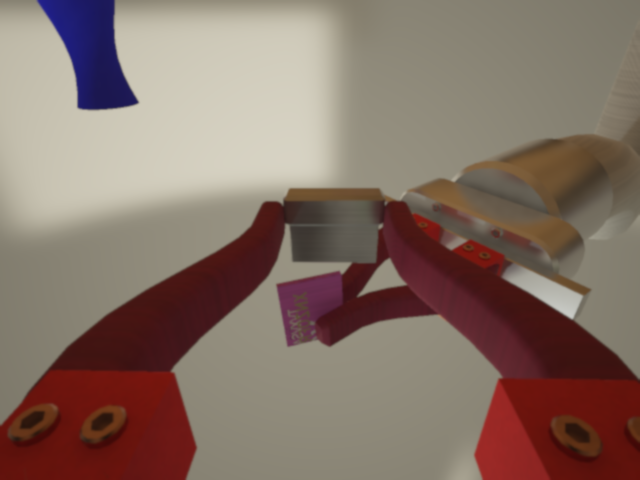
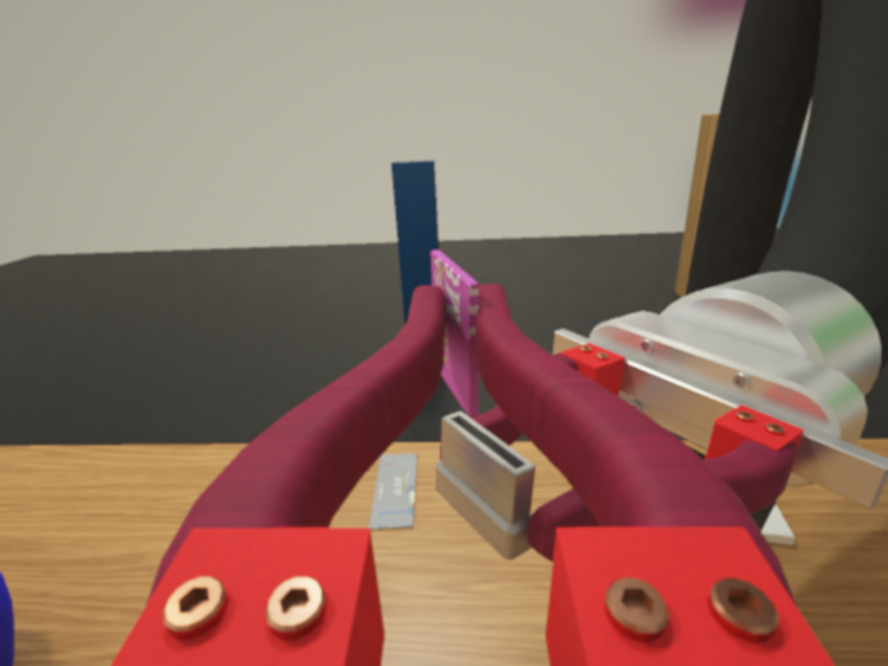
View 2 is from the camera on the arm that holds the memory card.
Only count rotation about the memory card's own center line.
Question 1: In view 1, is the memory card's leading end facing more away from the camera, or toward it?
toward

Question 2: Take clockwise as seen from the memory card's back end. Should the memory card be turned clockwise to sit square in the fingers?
yes

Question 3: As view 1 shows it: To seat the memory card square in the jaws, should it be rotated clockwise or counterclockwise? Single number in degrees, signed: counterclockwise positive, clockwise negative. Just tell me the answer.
20

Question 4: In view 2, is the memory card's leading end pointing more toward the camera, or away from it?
away
